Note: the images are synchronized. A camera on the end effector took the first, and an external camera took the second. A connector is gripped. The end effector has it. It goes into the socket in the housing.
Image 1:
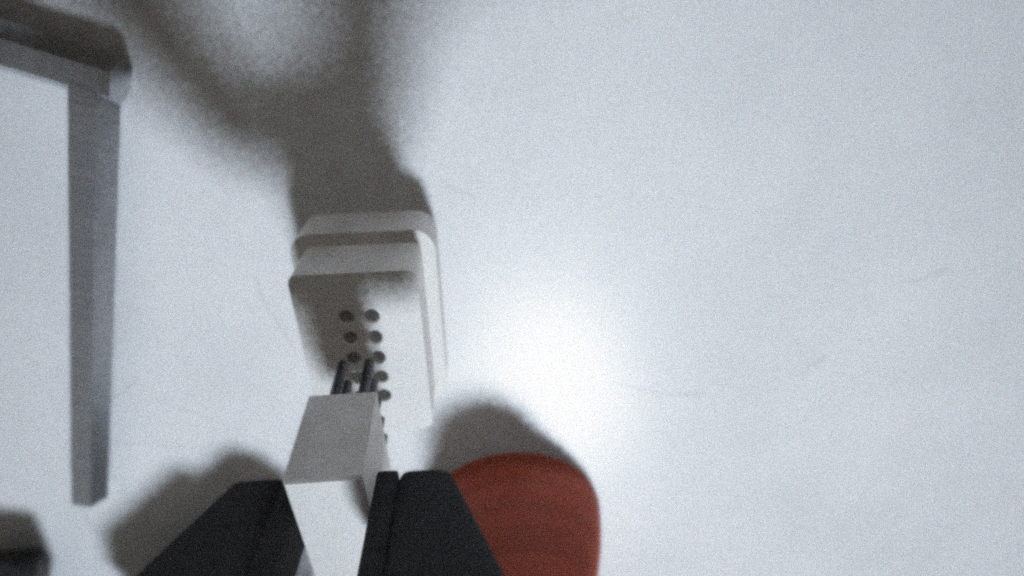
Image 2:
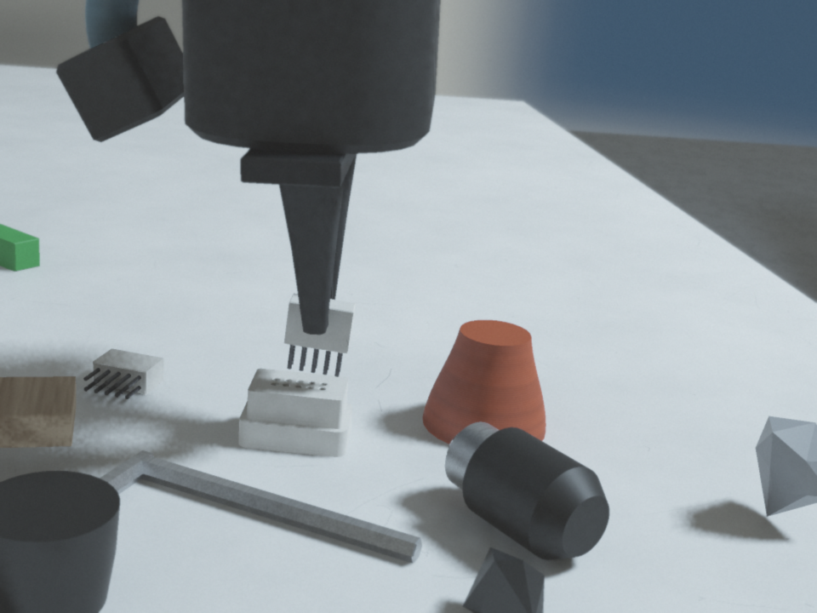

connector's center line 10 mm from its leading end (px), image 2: (318, 338)
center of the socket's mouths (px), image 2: (299, 383)
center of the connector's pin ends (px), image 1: (364, 401)
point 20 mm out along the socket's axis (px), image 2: (303, 320)
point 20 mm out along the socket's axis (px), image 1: (339, 459)
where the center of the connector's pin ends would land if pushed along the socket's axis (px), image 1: (369, 380)
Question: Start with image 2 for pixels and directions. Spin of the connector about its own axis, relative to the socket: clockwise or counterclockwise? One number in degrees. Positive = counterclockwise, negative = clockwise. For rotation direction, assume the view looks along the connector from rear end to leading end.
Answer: 0
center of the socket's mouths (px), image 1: (365, 357)
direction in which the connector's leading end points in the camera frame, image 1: [-0.08, -0.53, 0.84]
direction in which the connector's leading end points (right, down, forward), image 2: [-0.15, 0.93, 0.32]
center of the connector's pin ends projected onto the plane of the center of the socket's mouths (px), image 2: (312, 385)
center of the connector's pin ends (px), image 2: (313, 369)
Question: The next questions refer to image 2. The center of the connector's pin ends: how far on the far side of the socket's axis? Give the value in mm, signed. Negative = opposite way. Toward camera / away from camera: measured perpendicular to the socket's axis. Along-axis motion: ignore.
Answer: -0.5
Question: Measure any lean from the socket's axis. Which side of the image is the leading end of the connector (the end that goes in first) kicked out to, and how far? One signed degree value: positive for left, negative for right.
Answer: 4°
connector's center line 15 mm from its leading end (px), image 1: (346, 489)
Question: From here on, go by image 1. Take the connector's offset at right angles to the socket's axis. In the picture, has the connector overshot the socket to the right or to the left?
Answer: It has overshot to the right.
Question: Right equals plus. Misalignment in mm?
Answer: 1.2 mm
